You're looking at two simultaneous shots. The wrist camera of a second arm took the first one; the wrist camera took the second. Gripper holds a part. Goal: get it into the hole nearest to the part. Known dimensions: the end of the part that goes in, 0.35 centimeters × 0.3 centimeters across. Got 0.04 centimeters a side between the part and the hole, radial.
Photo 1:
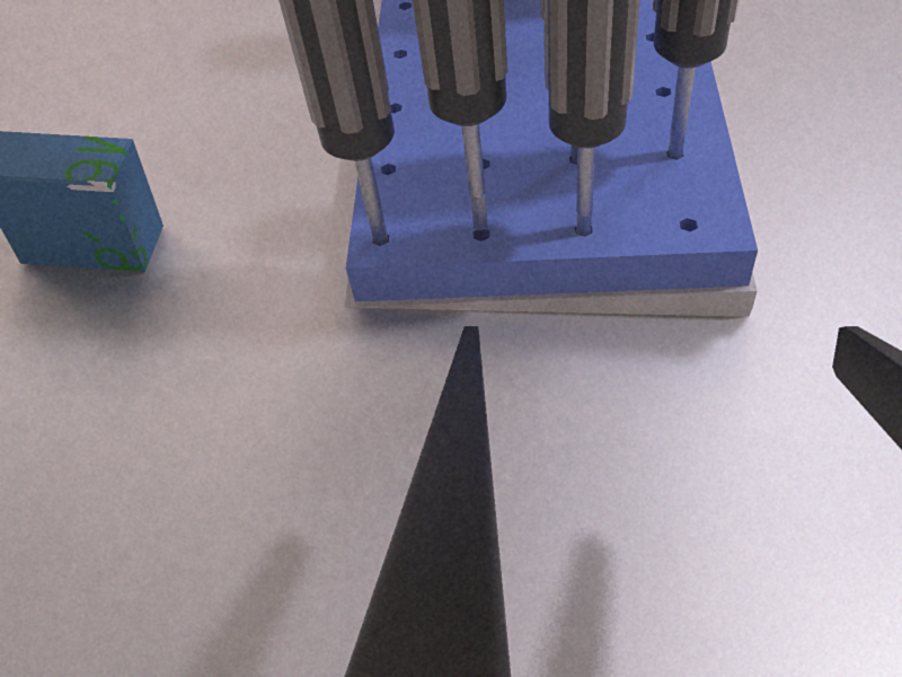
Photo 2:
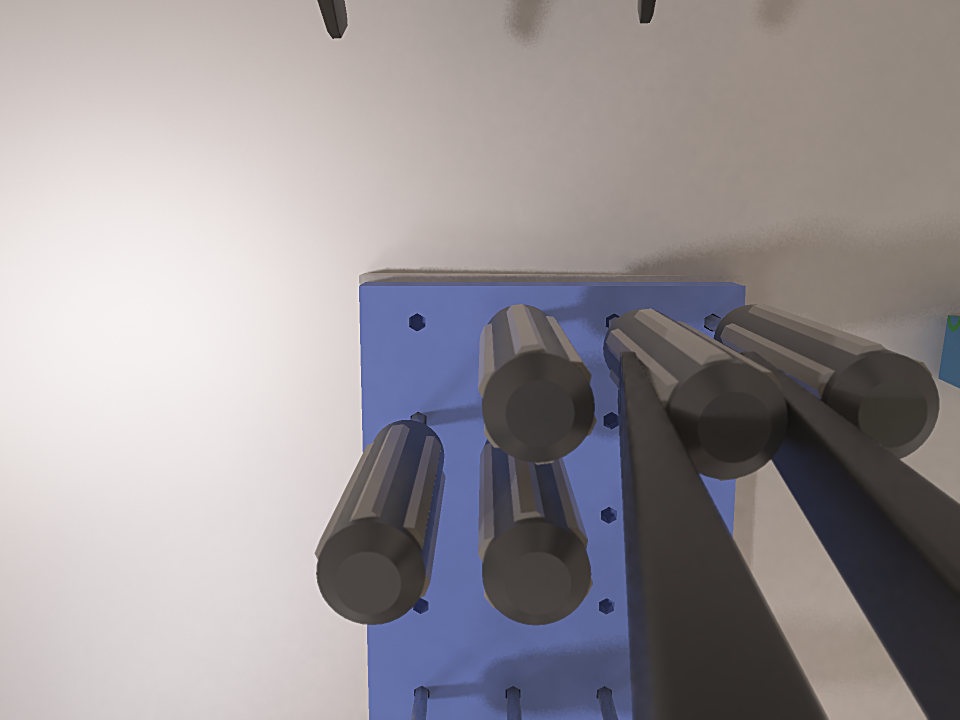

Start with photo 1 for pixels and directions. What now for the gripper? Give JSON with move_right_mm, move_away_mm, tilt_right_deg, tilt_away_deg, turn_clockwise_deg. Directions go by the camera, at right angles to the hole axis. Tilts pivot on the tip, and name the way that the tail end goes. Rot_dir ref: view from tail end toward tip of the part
{"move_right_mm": -0.1, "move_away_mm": 0.0, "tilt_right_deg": 0, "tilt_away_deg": 0, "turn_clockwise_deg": 0}
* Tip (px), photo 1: [480, 225]
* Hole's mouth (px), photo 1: [481, 234]
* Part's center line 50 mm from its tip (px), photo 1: [459, 23]
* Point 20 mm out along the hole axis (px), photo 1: [474, 166]
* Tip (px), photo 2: [615, 324]
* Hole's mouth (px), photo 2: [613, 322]
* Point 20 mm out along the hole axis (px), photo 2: [627, 334]
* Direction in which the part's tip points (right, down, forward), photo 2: [0.00, -0.17, 0.99]
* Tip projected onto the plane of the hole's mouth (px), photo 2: [613, 322]
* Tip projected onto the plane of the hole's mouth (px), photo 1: [481, 234]
